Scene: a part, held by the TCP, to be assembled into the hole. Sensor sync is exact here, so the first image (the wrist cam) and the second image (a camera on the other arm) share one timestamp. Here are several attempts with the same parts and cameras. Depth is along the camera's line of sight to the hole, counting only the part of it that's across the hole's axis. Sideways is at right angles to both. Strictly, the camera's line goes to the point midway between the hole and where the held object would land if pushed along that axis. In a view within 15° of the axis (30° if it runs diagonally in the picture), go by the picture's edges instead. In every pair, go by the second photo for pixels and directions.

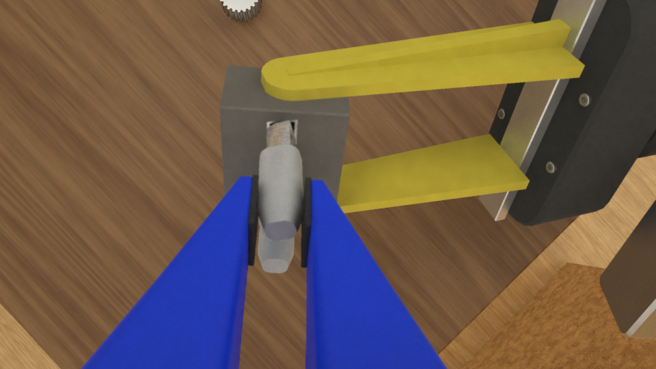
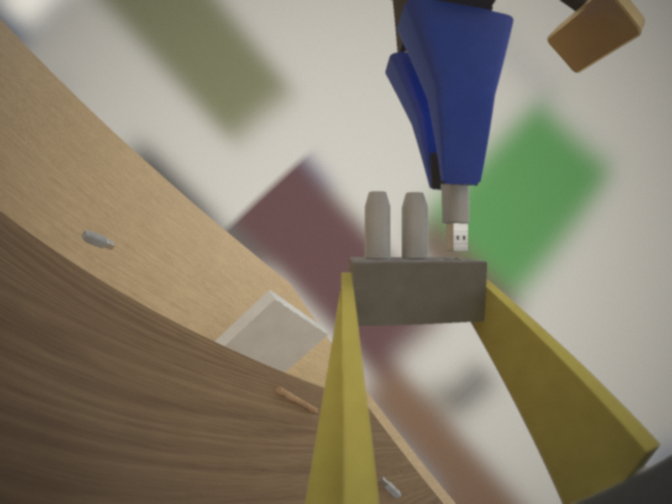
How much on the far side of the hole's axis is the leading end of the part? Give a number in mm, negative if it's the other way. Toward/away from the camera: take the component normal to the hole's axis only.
1.1

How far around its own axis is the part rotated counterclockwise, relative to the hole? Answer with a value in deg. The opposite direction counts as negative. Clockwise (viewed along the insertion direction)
17

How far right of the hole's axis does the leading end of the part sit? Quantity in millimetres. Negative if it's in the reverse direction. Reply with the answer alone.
2.5

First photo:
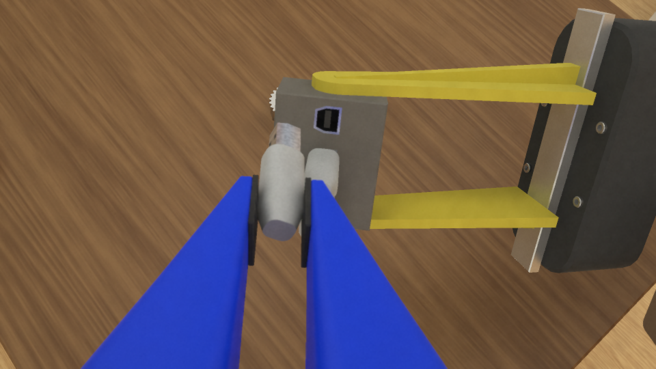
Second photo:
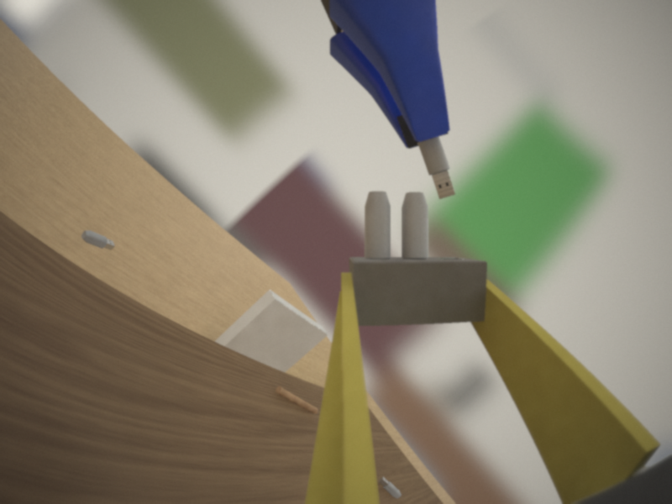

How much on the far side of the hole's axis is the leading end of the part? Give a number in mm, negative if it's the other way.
13.0

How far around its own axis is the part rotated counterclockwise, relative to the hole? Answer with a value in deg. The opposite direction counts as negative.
-24

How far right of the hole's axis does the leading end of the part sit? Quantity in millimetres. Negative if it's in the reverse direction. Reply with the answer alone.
-0.9

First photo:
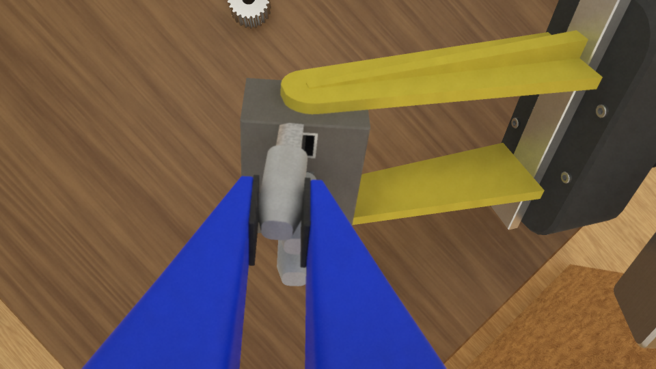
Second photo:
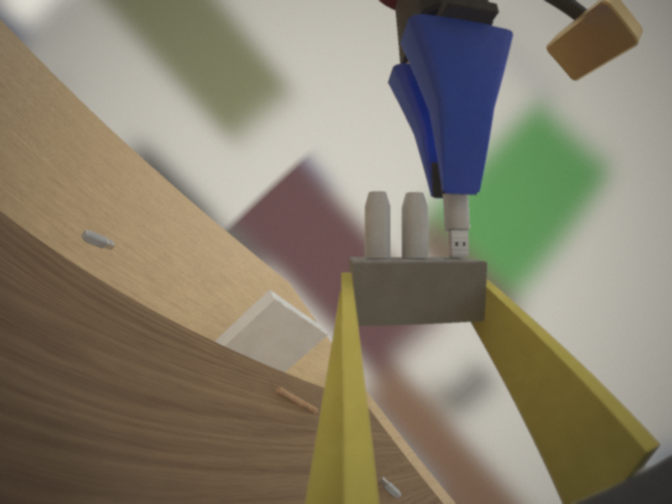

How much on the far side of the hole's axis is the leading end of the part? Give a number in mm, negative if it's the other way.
5.0

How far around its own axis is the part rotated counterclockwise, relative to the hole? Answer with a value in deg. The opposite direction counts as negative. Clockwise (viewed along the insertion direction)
0

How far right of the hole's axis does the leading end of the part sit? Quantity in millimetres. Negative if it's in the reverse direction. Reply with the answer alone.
3.4

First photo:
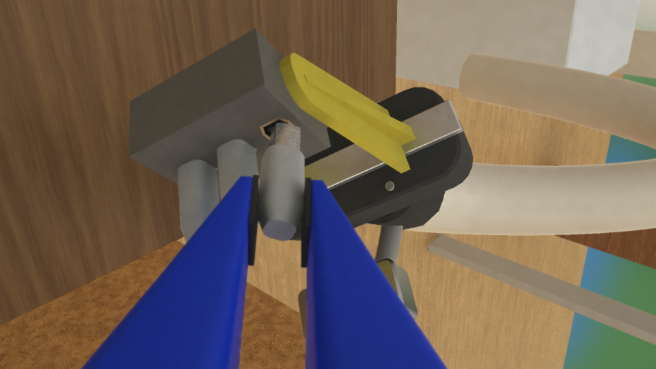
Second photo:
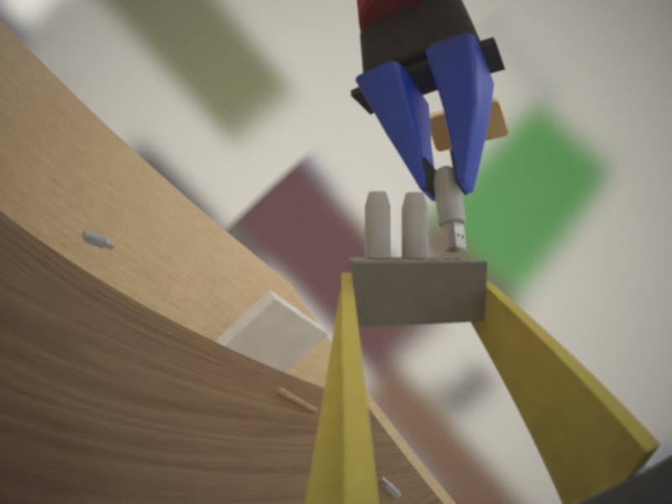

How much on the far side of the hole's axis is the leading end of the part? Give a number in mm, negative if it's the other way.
2.0

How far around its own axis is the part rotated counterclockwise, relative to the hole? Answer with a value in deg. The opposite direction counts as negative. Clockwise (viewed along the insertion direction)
35

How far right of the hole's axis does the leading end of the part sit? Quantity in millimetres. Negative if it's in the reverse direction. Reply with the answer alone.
2.2

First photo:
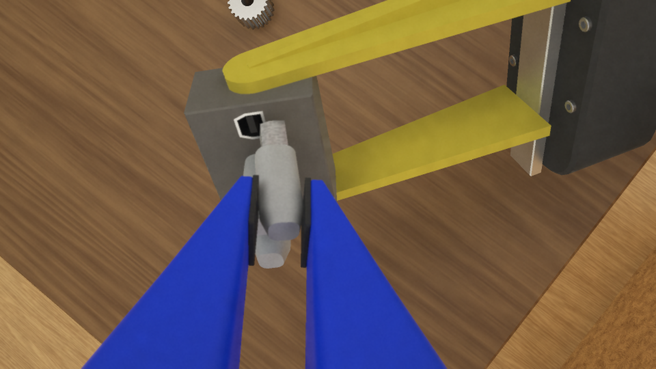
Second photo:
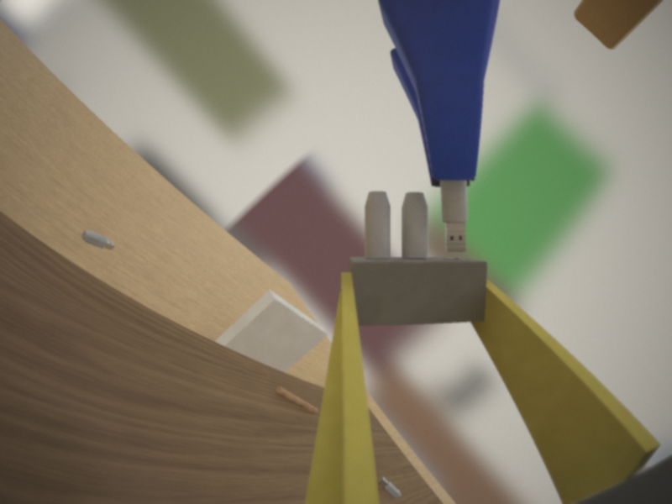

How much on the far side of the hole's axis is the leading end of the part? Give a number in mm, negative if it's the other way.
-6.3

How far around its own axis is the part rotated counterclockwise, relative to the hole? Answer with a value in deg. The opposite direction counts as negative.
-14

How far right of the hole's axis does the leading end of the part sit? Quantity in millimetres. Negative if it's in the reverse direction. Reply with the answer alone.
2.3

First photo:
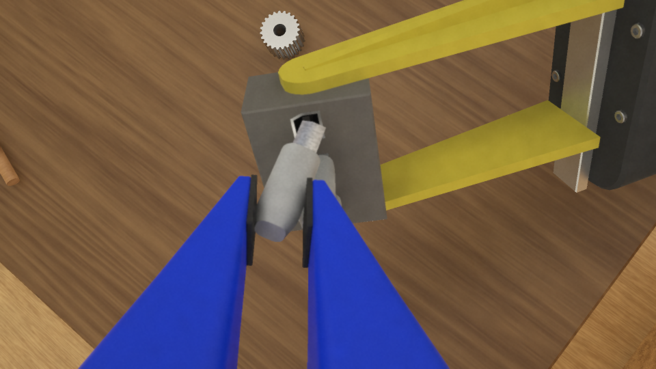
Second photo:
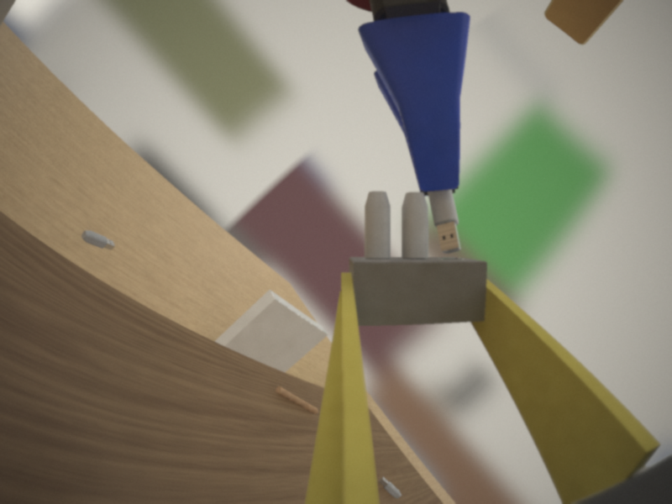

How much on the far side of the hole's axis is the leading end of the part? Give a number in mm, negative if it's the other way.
-1.1

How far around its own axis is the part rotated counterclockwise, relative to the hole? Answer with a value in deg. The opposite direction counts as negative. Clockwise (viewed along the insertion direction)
-30

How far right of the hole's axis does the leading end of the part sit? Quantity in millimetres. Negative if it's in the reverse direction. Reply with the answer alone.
0.7
